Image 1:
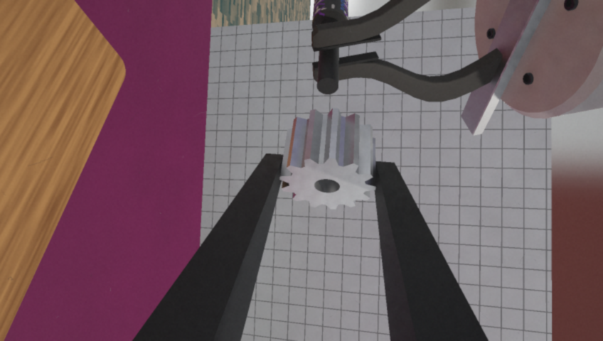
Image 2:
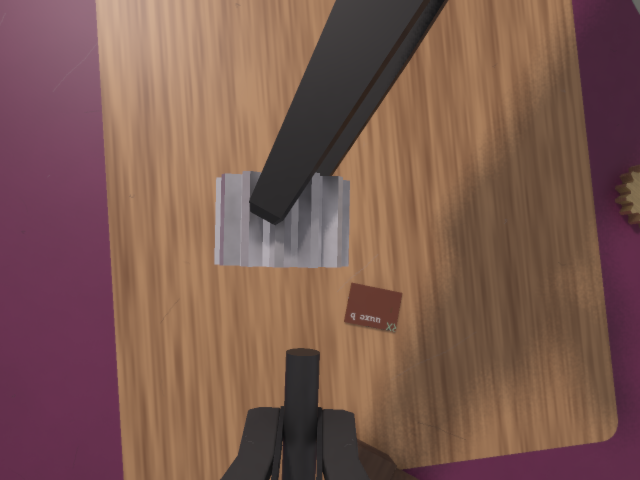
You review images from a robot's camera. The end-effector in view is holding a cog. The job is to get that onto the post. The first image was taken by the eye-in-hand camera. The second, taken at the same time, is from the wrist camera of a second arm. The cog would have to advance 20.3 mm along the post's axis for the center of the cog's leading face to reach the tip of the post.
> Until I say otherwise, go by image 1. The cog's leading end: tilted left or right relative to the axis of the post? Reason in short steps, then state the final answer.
Leading end at (330, 138)
10 mm back along its center line: (328, 161)
If it were straight, that would be at (329, 161)
The difference has a component of 1.0 px left
At about 3.01 px/mm, that's 1.0 / 3.01 = 0.3 mm
Its rear end leans asin(0.3 / 10) = 2° that way, so its leading end points right
Answer: Right
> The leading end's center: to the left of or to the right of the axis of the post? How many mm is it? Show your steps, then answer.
Leading end at (330, 138), post at (327, 86)
Gap along the axis ≈ 20.3 mm
Pushed straight on, it lands at (331, 97)
Its miss has a component of 4.5 px right
Scale that way ≈ 2.68 px/mm
Offset = 4.5 / 2.68 = 1.7 mm
Answer: 1.7 mm right
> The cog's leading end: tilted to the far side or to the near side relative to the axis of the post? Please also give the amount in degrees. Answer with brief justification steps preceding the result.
If it were straight, the cog would be seen about 50° from end-on
It's seen about 51° from end-on
Its rear end leans 51 - 50 = 1° to the far side, so its leading end points to the near side
Answer: 1° to the near side
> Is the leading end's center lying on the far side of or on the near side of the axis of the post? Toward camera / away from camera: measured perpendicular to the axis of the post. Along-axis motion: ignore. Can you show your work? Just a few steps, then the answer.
Image 1: leading end at (330, 138), post at (327, 86)
Image 2: leading end at (282, 265), post at (302, 352)
Let g be the gap along the axis, d the offset away from image 1's camera, and s the offset to the right in image 1
s ≈ 1.7 mm
In image 1 it looks 17.7 mm out along the axis: 0.67 g + 0.74 d - 0.01 s = 17.7
In image 2 it looks 19.4 mm out along the axis: 0.97 g + 0.01 d - 0.23 s = 19.4
Solving: g = 20.3 mm, d = 5.5 mm
Answer: Far side
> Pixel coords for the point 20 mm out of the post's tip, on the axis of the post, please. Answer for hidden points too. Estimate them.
(326, 127)
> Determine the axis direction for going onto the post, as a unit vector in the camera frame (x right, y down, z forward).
[0.07, -0.82, 0.57]
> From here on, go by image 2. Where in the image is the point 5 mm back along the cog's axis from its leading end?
(282, 243)
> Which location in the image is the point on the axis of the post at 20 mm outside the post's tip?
(305, 266)
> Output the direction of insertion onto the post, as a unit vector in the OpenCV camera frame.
[-0.04, 1.00, 0.02]
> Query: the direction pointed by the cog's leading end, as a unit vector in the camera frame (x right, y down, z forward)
[-0.02, 1.00, -0.02]
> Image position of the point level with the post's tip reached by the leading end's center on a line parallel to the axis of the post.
(279, 352)
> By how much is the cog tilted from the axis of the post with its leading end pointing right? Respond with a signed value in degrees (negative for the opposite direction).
1
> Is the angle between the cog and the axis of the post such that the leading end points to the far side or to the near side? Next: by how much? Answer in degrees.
2° to the near side
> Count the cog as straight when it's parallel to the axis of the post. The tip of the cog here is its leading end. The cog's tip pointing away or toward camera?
toward
